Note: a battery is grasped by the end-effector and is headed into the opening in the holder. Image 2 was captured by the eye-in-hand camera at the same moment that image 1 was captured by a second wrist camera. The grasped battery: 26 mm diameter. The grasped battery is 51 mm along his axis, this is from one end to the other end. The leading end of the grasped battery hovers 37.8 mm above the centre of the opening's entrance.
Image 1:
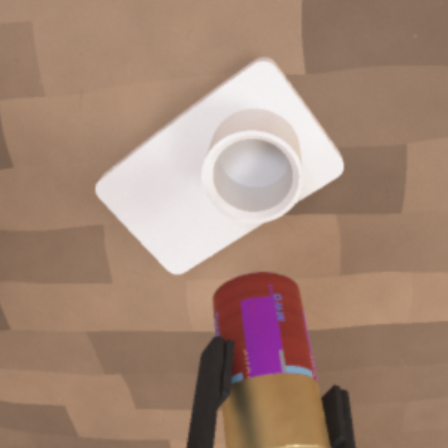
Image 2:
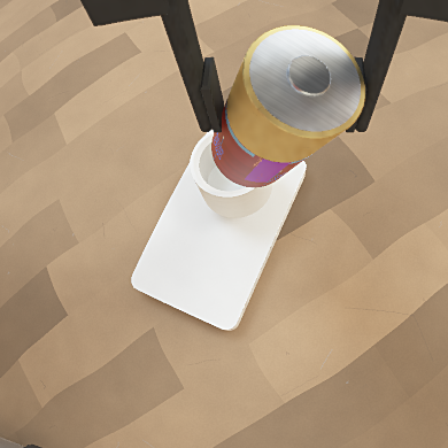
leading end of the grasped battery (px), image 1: [256, 296]
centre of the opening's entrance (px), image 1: [252, 179]
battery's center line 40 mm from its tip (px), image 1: [274, 425]
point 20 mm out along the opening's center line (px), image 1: [249, 206]
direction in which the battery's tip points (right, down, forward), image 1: [-0.14, -0.76, 0.64]
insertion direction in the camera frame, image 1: [0.00, -0.51, 0.86]
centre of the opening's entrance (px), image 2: [230, 159]
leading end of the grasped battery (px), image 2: [252, 148]
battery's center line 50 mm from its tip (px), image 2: [307, 77]
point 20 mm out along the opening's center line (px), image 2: [223, 134]
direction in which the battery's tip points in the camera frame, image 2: [-0.29, -0.02, 0.96]
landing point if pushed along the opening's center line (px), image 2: [259, 194]
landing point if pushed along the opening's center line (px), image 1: [259, 231]
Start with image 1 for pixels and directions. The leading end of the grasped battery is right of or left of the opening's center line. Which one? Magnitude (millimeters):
right, 4 mm
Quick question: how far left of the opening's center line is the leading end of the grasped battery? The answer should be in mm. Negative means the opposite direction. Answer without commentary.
-4
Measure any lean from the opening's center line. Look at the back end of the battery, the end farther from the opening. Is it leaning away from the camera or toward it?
Away
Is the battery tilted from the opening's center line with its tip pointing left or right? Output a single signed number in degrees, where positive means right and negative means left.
-10
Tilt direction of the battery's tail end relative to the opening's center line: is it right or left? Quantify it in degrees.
right, 10 degrees
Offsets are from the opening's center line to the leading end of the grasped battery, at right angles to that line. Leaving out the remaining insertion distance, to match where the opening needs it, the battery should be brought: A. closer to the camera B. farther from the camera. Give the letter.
A
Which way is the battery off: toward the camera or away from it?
Away from the camera, 20 mm.
